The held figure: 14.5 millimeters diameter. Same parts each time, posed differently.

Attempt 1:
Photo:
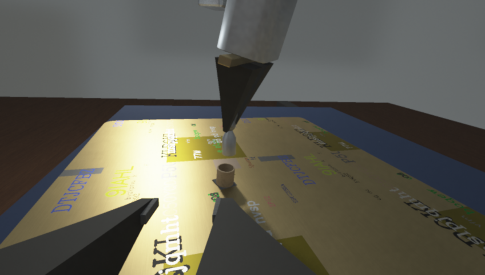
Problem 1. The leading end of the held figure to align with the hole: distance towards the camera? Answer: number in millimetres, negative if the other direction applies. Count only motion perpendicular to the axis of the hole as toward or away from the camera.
6.5
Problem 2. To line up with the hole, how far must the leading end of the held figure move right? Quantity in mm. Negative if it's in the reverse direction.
-1.9
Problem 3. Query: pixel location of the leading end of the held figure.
(229, 153)
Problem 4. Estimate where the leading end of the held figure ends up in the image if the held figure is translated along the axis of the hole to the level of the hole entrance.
(228, 164)

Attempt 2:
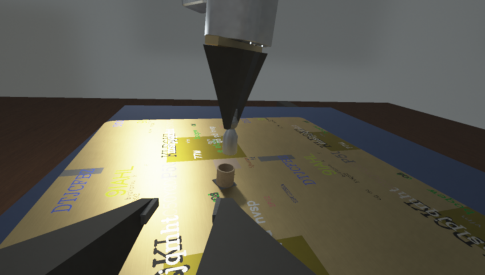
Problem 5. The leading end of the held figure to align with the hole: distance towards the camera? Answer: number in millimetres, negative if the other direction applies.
-4.8
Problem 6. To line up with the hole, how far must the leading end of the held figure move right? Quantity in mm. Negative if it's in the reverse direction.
-2.3
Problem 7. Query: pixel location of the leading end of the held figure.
(229, 152)
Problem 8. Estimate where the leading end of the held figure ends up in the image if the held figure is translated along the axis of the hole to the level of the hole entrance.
(228, 170)

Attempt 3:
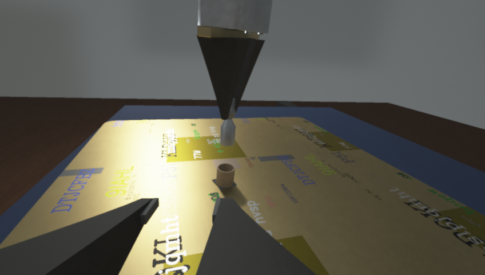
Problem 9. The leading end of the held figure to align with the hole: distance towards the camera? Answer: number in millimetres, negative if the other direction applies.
-4.5
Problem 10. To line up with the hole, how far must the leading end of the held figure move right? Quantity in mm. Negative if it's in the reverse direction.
0.6
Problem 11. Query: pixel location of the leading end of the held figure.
(227, 144)
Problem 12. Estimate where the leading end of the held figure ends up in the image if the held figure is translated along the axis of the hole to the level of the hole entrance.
(225, 169)

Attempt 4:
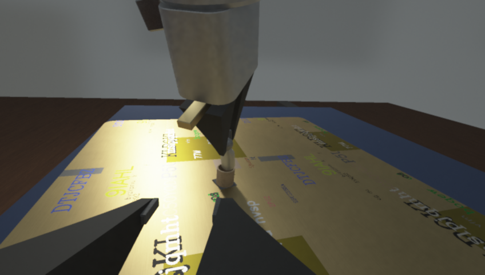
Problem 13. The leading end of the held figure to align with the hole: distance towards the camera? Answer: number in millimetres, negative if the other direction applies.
1.2
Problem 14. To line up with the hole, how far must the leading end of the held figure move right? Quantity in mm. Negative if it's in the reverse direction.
-2.2
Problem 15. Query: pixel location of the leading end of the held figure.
(228, 165)
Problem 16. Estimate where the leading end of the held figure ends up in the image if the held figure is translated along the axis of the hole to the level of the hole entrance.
(228, 167)

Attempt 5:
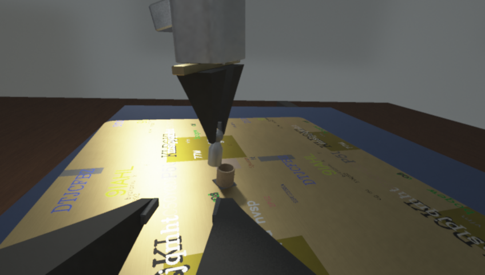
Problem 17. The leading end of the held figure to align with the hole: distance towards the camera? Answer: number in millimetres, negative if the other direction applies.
-0.5
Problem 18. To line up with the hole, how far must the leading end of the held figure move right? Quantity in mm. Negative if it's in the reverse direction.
12.3
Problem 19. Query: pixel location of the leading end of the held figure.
(214, 163)
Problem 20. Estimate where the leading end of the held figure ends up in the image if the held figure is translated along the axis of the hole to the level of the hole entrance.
(214, 167)

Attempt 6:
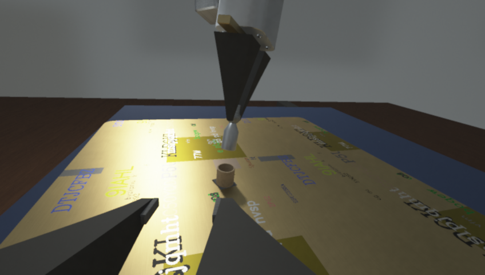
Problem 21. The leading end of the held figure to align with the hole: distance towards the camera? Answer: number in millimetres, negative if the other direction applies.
-9.7
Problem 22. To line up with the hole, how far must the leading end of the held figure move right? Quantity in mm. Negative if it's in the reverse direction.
-0.6
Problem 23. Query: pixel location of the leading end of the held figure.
(228, 149)
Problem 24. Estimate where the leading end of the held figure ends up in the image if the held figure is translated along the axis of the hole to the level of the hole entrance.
(226, 172)

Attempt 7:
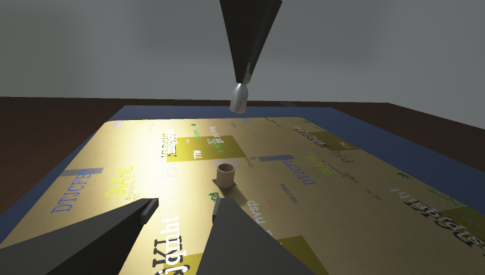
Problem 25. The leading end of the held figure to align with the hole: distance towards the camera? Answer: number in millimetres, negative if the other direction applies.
-0.9
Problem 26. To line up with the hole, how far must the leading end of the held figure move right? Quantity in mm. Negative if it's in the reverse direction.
-5.9
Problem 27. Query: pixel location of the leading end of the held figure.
(237, 110)
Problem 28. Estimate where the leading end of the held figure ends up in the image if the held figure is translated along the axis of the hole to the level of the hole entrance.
(231, 168)

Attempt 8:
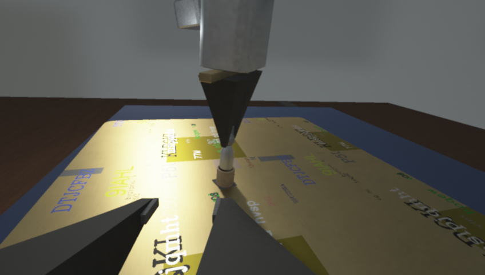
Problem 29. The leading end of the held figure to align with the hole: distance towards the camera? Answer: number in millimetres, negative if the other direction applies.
0.0
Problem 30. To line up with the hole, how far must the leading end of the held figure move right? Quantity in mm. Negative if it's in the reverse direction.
0.0
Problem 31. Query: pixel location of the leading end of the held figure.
(226, 166)
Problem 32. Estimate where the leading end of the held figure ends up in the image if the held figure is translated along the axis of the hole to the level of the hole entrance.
(226, 167)
